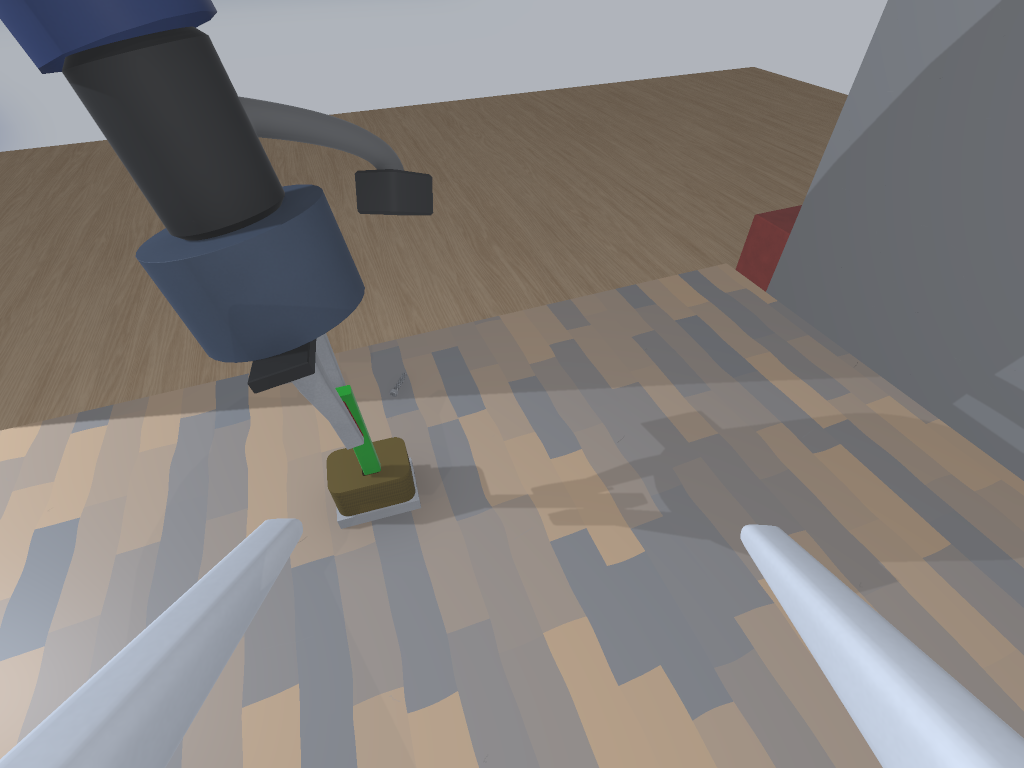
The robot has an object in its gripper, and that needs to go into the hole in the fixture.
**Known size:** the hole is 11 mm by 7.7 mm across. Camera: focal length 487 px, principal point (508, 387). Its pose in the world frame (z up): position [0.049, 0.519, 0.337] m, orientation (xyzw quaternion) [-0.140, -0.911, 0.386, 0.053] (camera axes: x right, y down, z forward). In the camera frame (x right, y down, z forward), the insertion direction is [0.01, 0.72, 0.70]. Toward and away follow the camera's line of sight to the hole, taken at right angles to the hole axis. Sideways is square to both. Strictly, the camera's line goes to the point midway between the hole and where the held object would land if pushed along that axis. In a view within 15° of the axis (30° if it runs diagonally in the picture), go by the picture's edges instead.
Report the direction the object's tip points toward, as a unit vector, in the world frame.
[-0.03, -0.01, -1.00]

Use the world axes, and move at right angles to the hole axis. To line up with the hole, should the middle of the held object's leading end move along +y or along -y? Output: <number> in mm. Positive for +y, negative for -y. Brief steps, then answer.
Move right ≈ -0.9 mm, along [-0.99, -0.15, 0.00]
Move farther from the camera ≈ 2.3 mm, along [0.15, -0.99, 0.00]
y: -0.9 × -0.15 + 2.3 × -0.99 = -2.1 mm
=> -2.1

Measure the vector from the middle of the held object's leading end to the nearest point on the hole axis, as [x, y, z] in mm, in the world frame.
[1.2, -2.1, 0.0]

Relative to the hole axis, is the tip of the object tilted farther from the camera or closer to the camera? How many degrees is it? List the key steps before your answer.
If it were straight, the object would be seen about 39° from end-on
It's seen about 39° from end-on
Its top leans 39 - 39 = 0°
=> 0°

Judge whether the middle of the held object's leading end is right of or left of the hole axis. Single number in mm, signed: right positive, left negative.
0.9

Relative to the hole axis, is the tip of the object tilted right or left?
Right

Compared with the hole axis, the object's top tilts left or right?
Left

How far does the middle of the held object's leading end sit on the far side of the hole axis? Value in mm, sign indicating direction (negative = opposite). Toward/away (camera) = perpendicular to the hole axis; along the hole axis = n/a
-2.3

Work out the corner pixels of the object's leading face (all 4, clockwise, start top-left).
(363, 466), (380, 462), (381, 471), (364, 475)

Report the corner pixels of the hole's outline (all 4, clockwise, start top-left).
(361, 466), (379, 462), (380, 472), (362, 476)

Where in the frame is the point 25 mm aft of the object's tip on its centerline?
(362, 443)

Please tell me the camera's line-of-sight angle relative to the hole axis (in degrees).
39

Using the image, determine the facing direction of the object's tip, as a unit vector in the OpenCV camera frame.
[0.04, 0.70, 0.71]

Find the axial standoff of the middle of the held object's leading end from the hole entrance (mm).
2.9

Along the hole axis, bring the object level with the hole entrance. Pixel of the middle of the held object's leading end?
(373, 471)

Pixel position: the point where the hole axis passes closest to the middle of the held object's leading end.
(369, 466)
